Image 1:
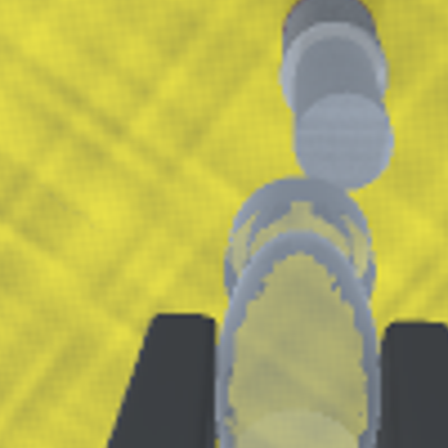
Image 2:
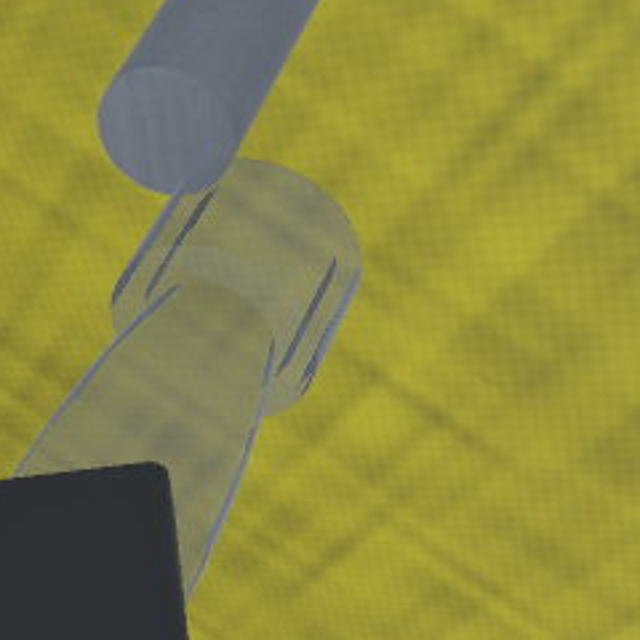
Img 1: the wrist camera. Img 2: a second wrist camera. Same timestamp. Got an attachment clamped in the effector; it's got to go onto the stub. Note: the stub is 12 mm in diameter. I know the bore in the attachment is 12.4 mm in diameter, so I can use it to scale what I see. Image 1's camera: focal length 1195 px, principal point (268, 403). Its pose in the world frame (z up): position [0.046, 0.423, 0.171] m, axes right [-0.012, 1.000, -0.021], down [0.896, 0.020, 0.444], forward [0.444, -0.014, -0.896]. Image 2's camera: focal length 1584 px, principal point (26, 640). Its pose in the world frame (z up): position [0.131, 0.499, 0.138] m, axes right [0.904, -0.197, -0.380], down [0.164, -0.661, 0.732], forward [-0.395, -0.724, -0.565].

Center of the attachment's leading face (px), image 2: (261, 248)
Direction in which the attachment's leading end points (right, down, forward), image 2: [0.41, -0.73, 0.54]
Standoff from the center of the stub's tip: 7.9 mm
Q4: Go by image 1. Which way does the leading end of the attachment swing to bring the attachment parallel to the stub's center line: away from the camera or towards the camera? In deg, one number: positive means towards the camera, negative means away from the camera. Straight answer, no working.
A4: 2
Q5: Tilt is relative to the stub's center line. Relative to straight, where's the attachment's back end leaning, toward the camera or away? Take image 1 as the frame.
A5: It's leaning toward the camera.
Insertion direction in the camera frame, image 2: [0.38, -0.73, 0.57]
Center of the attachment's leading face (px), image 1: (300, 245)
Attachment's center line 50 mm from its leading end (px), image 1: (297, 424)
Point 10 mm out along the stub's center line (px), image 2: (123, 202)
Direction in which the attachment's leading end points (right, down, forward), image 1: [0.03, -0.41, 0.91]
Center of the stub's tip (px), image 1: (343, 143)
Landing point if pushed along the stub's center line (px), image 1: (299, 224)
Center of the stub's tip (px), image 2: (164, 133)
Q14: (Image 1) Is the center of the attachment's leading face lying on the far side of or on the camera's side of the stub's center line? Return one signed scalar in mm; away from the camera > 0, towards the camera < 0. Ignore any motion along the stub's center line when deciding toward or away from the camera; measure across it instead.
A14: 9.8
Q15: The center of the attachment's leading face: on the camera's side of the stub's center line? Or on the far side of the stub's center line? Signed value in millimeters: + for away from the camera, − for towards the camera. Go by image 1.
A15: 9.8
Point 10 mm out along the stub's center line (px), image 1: (346, 165)
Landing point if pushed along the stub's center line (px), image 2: (289, 192)
